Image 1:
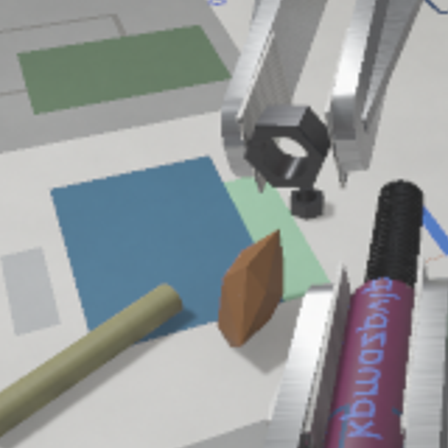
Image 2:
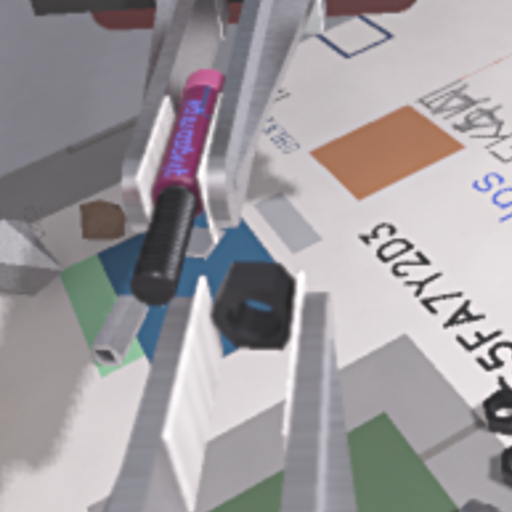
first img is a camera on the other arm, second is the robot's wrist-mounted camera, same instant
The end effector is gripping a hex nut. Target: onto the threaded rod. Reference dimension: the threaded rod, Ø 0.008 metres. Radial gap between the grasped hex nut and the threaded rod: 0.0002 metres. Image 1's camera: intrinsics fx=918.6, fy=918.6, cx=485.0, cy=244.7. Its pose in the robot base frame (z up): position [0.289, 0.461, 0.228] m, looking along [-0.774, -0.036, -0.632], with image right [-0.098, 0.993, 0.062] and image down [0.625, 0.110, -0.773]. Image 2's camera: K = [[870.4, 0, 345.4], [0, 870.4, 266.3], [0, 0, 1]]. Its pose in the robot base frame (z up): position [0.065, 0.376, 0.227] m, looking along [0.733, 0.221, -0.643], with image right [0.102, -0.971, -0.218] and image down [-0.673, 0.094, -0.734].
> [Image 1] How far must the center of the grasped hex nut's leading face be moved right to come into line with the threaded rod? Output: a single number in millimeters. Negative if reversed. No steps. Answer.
20.6
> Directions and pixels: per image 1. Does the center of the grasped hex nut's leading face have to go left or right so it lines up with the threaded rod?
Right
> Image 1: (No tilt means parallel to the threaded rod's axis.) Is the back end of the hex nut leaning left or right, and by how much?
Right, 6.2°
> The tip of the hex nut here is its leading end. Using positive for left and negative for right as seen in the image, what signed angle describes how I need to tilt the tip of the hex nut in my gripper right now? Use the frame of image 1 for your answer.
-6.2°
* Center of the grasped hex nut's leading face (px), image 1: (284, 158)
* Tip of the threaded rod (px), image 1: (402, 197)
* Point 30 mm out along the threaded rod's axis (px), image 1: (415, 103)
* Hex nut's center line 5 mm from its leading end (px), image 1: (292, 142)
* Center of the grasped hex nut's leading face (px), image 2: (262, 290)
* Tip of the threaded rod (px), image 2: (152, 290)
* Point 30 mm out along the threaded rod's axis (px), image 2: (112, 431)
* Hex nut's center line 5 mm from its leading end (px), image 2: (256, 312)
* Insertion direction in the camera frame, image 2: [0.02, -0.65, 0.76]
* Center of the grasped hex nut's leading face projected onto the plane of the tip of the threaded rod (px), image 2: (266, 263)
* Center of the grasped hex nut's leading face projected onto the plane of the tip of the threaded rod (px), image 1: (276, 180)
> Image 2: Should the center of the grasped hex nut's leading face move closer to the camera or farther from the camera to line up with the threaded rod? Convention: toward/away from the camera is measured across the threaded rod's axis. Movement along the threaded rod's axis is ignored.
Farther
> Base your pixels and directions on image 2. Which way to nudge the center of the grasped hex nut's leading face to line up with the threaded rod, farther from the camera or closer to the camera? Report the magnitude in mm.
11.2 mm farther
